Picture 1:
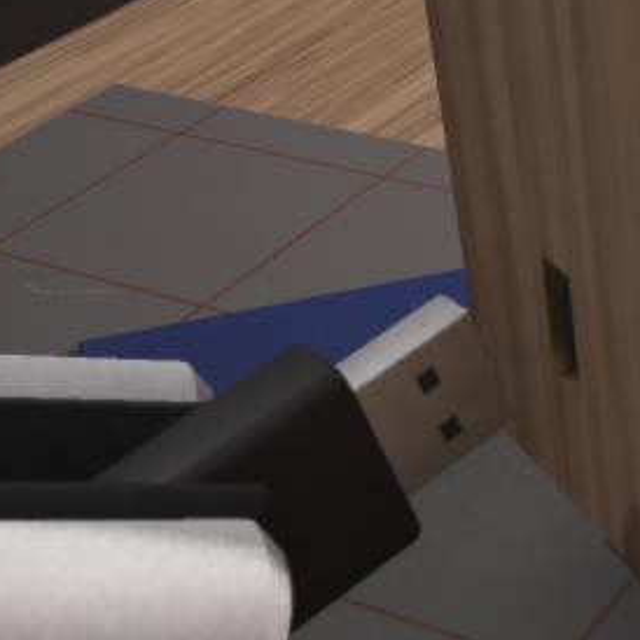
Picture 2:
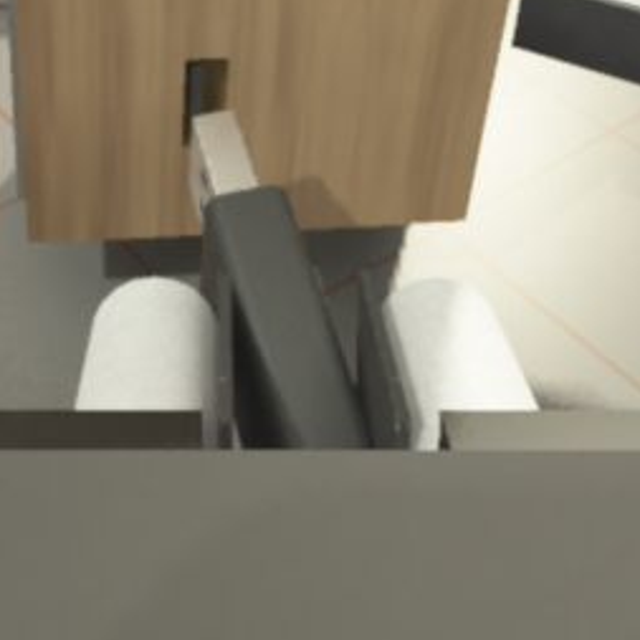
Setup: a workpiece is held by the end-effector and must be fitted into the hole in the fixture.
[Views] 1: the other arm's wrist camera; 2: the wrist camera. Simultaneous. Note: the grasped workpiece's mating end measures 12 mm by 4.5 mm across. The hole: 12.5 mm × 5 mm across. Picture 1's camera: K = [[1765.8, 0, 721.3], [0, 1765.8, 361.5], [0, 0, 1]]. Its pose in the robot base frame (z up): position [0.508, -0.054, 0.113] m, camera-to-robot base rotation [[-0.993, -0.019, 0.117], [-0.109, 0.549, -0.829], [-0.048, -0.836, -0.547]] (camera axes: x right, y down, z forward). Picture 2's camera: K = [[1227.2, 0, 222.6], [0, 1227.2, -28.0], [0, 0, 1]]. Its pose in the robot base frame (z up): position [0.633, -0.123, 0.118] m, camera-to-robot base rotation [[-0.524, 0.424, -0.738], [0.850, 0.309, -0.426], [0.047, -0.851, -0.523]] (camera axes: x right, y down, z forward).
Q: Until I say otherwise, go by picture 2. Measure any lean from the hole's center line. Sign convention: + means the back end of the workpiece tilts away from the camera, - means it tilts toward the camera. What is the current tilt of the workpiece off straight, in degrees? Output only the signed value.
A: +13.6
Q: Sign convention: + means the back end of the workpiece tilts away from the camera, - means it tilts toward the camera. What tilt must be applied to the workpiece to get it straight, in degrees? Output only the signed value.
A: -13.6
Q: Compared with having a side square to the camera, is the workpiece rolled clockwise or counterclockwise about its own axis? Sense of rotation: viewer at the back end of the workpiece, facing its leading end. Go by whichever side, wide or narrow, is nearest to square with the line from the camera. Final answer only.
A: Clockwise
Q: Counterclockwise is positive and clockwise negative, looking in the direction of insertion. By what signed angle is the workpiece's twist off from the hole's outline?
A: +2.7°
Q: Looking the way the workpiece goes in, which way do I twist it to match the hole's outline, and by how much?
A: Clockwise, 2.7°
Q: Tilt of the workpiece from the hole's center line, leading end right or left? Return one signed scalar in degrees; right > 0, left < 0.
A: -6.0
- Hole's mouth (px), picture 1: (561, 328)
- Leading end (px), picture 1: (479, 356)
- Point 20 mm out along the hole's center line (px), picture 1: (341, 408)
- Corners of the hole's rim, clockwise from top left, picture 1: (540, 253), (568, 277), (582, 402), (555, 376)
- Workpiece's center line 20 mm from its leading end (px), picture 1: (280, 497)
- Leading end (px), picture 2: (210, 147)
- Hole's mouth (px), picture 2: (205, 103)
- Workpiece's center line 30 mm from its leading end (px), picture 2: (291, 407)
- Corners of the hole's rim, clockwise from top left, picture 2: (184, 59), (229, 57), (224, 145), (181, 147)
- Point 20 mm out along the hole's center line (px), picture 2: (226, 228)
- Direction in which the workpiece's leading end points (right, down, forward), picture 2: [-0.25, -0.68, 0.69]
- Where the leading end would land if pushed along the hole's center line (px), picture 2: (203, 103)
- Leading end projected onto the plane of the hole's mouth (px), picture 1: (560, 327)
